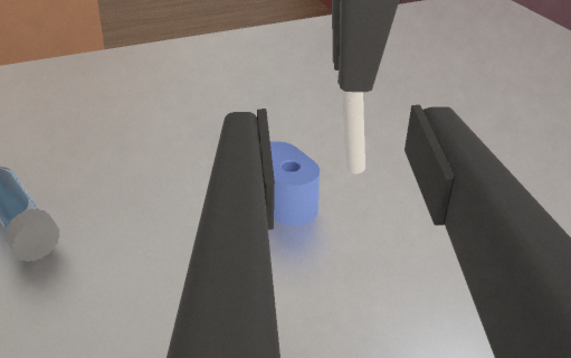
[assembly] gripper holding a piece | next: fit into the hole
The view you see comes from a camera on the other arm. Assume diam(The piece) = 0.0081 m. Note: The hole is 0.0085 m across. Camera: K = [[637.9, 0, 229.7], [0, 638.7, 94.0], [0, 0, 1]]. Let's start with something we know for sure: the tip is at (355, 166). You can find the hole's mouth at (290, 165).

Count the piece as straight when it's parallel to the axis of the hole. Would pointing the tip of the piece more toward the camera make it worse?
No
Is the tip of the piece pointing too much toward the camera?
No
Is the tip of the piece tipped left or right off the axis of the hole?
Right
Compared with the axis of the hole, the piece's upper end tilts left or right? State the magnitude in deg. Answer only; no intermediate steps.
Left, 5.5 degrees
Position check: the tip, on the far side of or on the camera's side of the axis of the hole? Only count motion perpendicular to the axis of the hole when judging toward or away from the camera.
Camera's side
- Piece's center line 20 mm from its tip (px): (354, 134)
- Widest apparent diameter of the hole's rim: 18 px
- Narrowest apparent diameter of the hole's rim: 11 px
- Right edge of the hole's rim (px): (299, 166)
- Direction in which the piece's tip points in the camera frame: [0.16, 0.73, 0.67]
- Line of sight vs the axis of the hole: 54.2 degrees
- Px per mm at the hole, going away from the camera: 1.3
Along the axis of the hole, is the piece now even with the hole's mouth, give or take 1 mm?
No
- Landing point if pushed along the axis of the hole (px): (354, 186)
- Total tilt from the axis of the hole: 14.9 degrees
